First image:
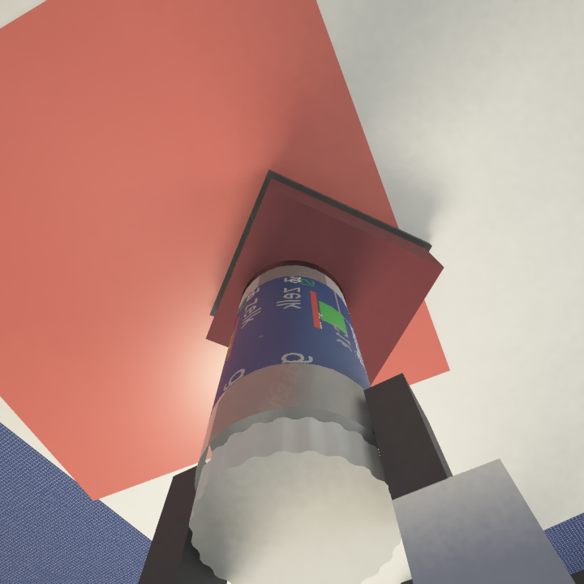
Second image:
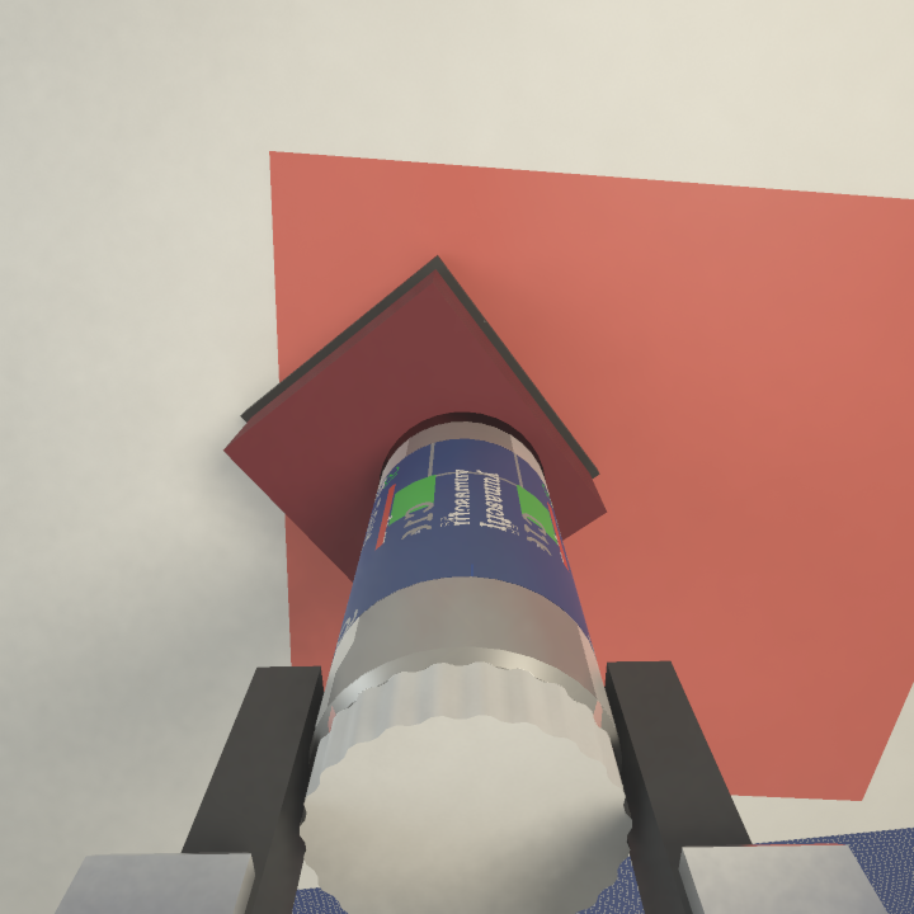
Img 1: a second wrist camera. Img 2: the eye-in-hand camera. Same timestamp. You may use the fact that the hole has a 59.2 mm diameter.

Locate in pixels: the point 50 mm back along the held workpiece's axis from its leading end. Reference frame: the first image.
(293, 365)
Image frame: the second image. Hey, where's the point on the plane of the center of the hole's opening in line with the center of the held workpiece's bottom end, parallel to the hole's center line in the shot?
(462, 491)
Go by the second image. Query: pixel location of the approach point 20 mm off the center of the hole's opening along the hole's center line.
(462, 517)
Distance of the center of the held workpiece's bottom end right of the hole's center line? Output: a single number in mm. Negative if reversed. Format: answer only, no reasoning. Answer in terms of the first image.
-0.2
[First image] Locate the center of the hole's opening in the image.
(293, 311)
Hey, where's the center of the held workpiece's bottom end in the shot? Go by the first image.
(292, 315)
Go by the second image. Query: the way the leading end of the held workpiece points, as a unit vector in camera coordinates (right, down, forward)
[0.00, -0.40, 0.92]
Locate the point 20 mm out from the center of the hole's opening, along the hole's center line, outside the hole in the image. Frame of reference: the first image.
(293, 327)
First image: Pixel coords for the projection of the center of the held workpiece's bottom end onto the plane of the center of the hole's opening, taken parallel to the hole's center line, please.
(292, 310)
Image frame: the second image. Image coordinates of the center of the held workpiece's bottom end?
(462, 498)
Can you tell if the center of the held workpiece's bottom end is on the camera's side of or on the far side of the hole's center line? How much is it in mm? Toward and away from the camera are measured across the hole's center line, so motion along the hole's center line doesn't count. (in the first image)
Camera's side, 0.3 mm
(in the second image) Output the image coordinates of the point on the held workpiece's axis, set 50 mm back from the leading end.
(463, 578)
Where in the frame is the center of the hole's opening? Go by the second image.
(462, 491)
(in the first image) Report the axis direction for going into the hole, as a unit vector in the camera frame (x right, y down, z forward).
[-0.01, -0.40, 0.92]
